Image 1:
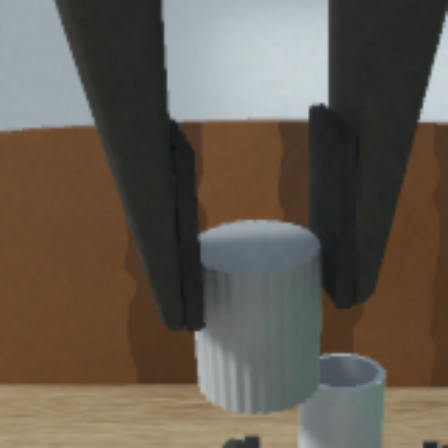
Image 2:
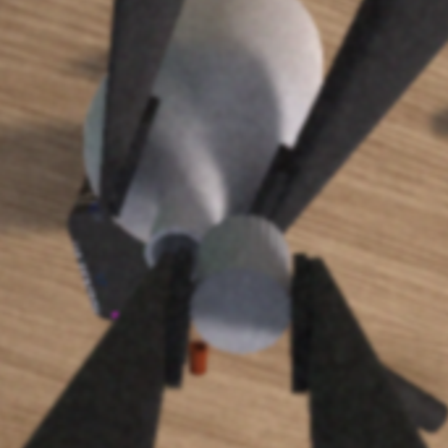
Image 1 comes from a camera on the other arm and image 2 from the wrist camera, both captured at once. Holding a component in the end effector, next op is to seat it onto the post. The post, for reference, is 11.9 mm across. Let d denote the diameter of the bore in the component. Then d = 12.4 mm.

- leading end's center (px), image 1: (259, 379)
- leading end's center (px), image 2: (244, 255)

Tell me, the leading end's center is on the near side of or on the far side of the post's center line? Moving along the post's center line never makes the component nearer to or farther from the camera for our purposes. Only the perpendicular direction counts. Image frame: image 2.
near side
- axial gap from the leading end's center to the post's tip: 1.0 mm
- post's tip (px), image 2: (177, 255)
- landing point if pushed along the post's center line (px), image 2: (244, 252)
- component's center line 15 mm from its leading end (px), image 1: (255, 278)

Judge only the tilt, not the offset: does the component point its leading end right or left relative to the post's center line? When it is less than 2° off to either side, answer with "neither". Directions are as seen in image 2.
neither

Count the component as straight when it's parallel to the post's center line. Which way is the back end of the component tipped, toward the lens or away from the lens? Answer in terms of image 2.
Toward the lens
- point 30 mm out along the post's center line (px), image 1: (346, 155)
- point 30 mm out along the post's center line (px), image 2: (152, 363)
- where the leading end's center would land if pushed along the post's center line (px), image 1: (259, 386)
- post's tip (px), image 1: (342, 371)

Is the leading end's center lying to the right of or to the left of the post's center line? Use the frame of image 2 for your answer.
right
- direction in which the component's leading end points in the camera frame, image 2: [0.04, -0.50, 0.86]

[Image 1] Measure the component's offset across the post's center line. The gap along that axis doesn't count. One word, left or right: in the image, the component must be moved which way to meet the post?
right

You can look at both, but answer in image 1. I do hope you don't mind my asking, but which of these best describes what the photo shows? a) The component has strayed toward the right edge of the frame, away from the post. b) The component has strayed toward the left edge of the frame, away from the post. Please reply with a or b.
b
